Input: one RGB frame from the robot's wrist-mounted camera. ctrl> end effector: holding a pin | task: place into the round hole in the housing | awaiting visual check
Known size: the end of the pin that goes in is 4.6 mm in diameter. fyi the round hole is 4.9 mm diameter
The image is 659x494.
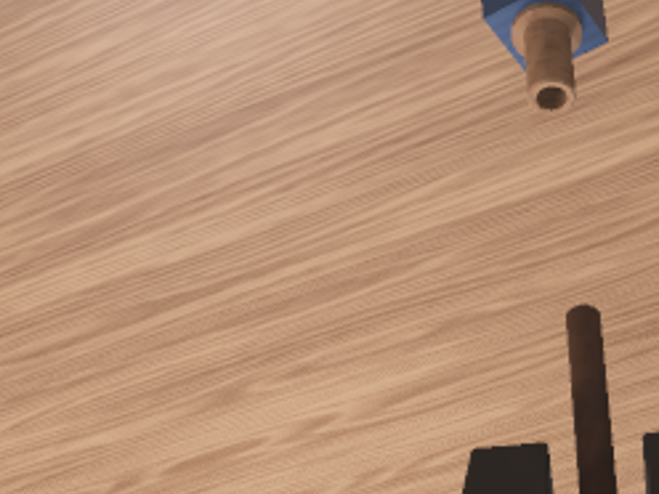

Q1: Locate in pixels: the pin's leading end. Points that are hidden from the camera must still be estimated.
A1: (582, 311)
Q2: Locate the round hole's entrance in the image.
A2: (552, 98)
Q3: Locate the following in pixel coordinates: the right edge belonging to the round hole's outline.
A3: (567, 97)
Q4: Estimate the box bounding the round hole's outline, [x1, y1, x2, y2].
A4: [536, 87, 567, 110]
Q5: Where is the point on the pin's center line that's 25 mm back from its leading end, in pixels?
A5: (597, 477)
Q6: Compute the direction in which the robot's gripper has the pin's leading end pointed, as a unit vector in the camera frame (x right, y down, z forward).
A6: [-0.08, -0.81, 0.57]
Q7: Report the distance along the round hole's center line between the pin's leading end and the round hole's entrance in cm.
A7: 4.6 cm
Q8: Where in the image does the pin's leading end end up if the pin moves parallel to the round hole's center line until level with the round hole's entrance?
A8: (562, 74)
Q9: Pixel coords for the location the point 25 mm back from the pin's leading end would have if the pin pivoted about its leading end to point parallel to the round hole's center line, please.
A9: (597, 477)
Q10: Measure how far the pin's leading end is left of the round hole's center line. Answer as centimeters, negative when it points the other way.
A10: -0.2
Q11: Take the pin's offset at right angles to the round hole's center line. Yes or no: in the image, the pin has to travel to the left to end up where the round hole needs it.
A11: Yes
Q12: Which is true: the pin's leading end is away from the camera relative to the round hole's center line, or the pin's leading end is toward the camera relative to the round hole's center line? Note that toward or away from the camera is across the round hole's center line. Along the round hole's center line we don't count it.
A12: Toward
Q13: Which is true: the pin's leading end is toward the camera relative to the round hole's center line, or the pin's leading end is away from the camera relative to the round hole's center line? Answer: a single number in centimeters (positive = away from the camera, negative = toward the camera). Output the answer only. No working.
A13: -0.5
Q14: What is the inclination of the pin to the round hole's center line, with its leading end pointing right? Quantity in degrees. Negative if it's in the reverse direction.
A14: 0
